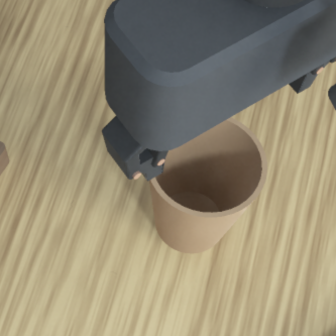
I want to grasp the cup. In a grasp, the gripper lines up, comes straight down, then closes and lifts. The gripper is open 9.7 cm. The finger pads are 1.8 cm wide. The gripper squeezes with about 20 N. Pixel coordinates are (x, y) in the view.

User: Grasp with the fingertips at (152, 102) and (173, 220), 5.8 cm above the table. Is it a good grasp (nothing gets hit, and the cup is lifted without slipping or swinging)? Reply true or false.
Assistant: false
